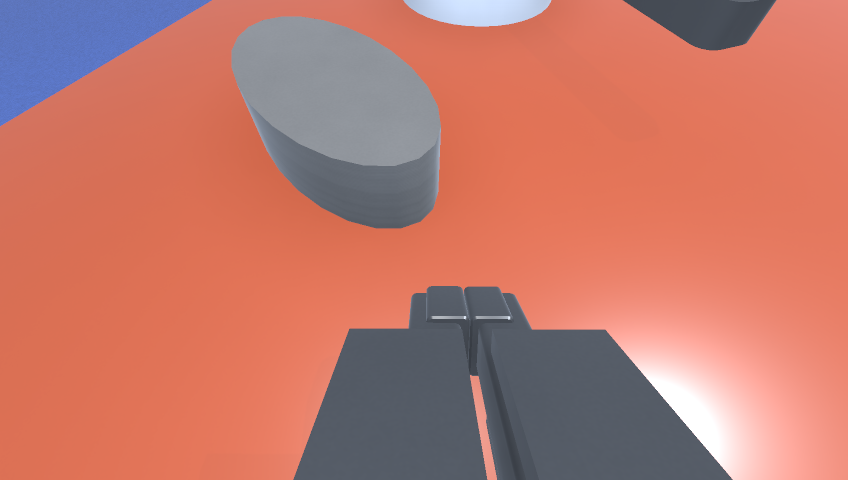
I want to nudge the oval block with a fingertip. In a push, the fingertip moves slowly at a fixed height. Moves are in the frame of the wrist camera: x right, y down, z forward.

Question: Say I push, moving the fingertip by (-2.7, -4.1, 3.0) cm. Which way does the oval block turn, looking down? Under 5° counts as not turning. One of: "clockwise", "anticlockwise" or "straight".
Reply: straight
